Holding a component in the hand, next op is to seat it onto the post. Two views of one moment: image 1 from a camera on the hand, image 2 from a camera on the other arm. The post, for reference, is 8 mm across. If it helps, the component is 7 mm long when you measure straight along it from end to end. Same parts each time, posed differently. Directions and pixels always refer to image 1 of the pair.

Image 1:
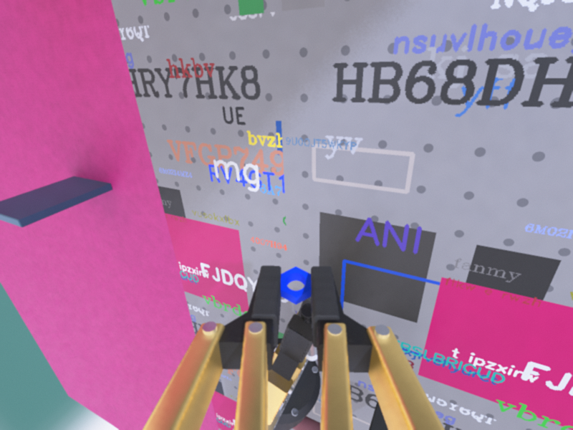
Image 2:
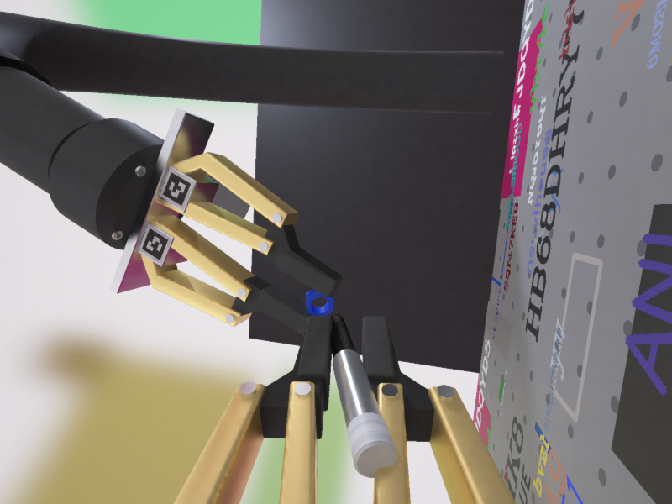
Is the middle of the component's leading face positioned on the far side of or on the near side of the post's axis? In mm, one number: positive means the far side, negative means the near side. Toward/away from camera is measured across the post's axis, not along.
-1.3

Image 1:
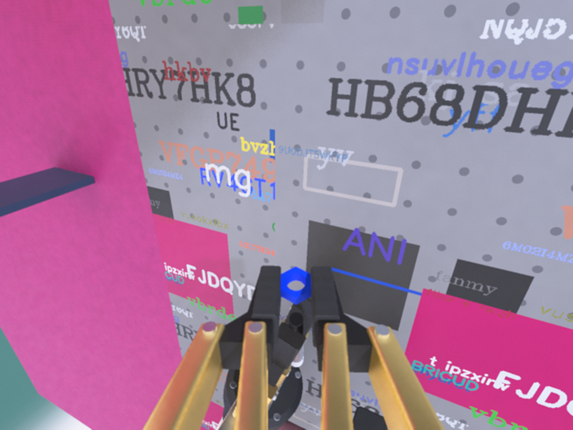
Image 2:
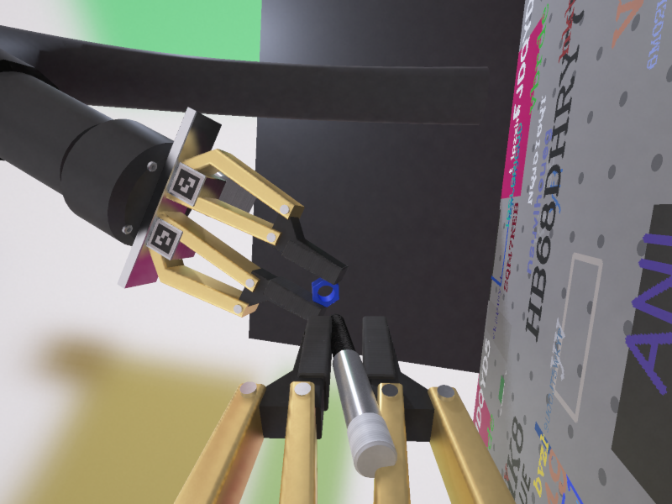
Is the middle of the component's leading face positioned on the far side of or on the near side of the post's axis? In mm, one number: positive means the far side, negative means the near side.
0.0
